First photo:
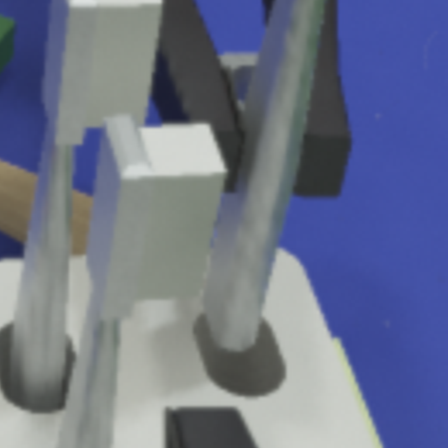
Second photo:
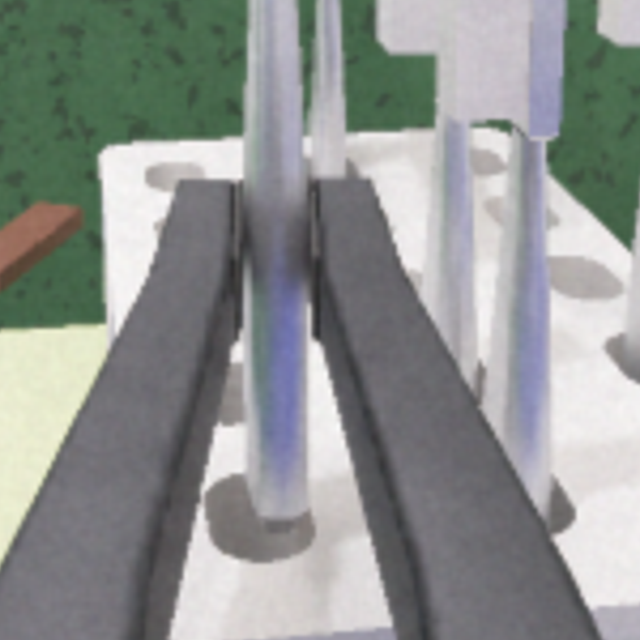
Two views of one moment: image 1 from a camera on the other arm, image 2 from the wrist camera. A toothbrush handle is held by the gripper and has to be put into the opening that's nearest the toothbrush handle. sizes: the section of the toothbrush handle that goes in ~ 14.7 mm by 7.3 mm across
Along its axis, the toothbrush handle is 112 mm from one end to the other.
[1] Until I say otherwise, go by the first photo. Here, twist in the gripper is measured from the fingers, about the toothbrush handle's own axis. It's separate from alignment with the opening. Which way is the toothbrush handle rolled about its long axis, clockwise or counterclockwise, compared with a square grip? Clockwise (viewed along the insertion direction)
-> counterclockwise

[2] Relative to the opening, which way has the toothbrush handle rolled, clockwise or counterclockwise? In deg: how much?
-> 0 degrees

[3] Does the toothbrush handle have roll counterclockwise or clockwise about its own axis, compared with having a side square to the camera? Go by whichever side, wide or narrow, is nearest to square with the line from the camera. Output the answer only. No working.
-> counterclockwise

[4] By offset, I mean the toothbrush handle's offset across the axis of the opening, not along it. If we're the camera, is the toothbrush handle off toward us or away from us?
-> away from us

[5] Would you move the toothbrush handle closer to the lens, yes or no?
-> Yes

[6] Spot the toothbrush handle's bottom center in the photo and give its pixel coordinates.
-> (224, 334)

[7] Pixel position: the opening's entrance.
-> (239, 349)

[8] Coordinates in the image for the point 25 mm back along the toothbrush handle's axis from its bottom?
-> (249, 227)

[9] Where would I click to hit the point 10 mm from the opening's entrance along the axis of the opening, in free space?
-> (248, 308)

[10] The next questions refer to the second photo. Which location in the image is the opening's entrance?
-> (258, 514)

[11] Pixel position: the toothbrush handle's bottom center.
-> (276, 515)

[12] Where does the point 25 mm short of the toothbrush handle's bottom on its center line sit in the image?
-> (275, 338)

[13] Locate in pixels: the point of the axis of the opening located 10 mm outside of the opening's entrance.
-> (257, 446)

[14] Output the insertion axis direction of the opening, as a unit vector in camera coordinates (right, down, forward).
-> [0.00, 0.97, 0.24]

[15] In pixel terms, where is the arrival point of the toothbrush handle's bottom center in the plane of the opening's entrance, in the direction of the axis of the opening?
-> (276, 523)

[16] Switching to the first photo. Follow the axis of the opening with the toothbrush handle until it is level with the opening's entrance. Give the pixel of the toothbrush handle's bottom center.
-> (223, 340)

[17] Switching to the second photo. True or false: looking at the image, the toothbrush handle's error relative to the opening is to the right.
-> True

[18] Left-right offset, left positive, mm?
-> -2.4 mm

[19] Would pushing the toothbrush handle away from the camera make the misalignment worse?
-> No

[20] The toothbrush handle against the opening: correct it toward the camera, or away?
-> away
